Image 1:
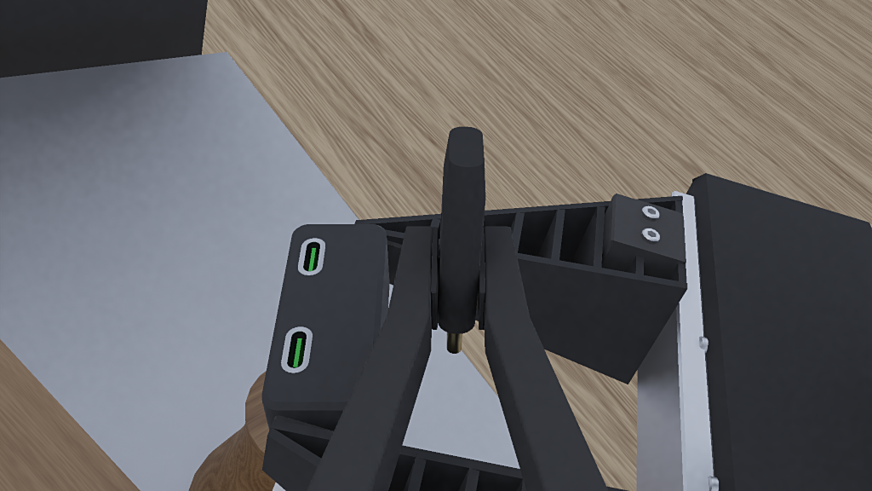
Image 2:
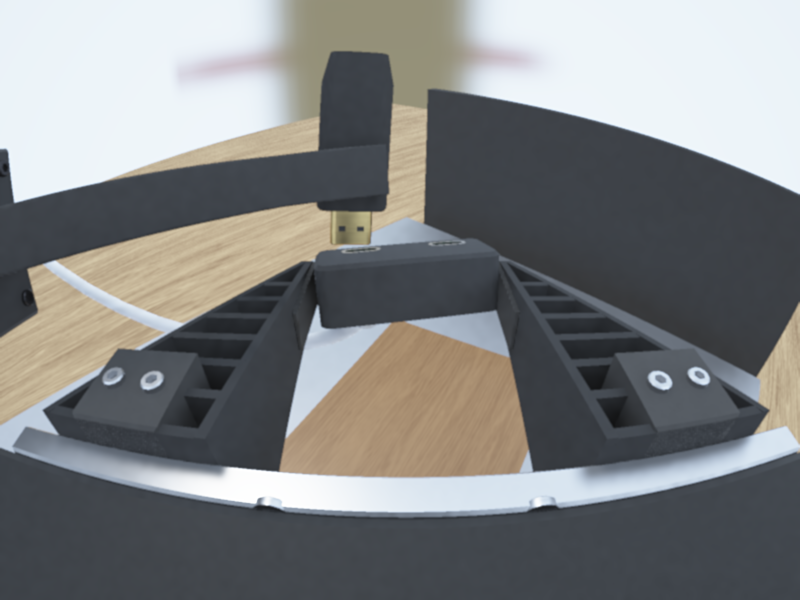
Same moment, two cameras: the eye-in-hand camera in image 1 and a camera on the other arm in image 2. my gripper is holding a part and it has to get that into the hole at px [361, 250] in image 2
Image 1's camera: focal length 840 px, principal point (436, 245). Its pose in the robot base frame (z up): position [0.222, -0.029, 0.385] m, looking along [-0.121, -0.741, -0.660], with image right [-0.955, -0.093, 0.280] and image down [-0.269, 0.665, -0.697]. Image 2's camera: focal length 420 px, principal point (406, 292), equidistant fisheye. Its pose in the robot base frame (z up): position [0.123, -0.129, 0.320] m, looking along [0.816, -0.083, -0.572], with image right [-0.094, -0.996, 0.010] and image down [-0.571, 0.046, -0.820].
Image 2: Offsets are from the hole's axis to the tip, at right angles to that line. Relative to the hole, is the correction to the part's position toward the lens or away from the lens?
Away from the lens

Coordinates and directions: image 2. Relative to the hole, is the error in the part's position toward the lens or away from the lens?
Toward the lens

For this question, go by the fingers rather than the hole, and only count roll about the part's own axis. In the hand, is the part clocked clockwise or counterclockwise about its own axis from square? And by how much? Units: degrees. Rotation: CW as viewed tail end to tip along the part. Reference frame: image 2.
Counterclockwise, 1 degree

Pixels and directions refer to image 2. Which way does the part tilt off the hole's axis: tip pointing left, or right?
Left

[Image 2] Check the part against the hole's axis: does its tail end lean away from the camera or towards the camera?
Towards

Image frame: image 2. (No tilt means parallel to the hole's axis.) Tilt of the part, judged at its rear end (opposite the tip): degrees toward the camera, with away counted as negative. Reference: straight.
2°
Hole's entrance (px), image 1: (297, 349)
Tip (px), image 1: (453, 337)
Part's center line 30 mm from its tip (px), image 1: (463, 191)
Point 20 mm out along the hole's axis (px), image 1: (282, 271)
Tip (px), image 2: (350, 243)
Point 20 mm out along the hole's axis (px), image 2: (356, 176)
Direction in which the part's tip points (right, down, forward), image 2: [-0.06, 0.94, 0.34]
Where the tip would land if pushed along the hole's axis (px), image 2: (353, 280)
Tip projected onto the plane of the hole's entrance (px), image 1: (453, 366)

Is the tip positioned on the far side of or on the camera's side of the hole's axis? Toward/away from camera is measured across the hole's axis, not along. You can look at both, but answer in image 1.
Camera's side

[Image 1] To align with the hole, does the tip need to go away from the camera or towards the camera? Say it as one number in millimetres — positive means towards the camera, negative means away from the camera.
-7.3
